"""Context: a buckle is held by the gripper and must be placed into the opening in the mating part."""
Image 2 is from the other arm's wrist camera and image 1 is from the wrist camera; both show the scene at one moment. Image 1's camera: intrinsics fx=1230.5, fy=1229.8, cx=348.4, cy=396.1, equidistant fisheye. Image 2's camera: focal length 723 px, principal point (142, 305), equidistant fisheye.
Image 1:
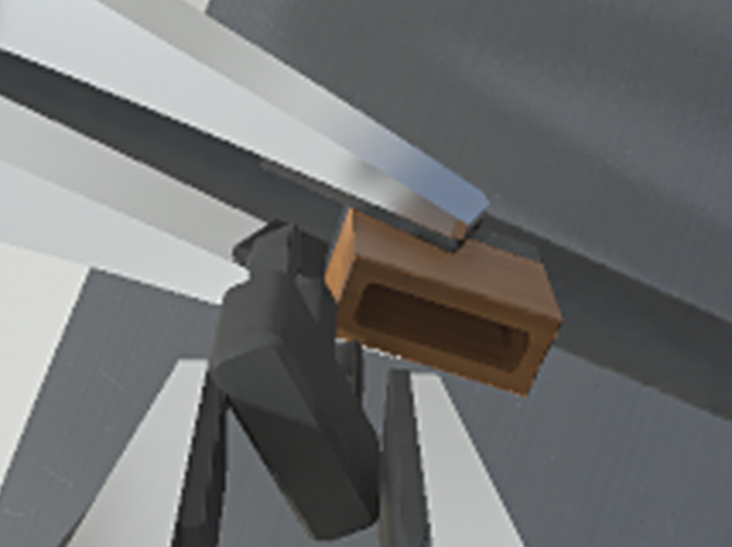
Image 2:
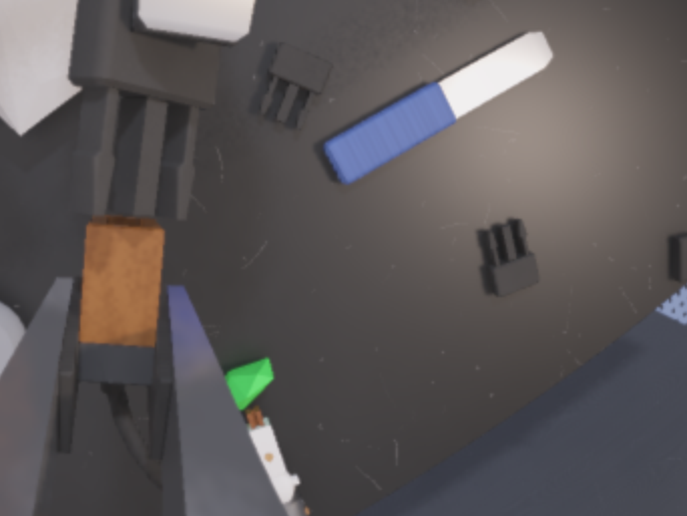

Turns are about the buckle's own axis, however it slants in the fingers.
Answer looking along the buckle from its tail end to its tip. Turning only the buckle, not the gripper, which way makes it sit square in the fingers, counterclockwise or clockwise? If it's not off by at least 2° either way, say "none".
clockwise

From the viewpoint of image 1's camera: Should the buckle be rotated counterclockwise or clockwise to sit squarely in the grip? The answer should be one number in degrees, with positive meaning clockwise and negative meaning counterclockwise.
29
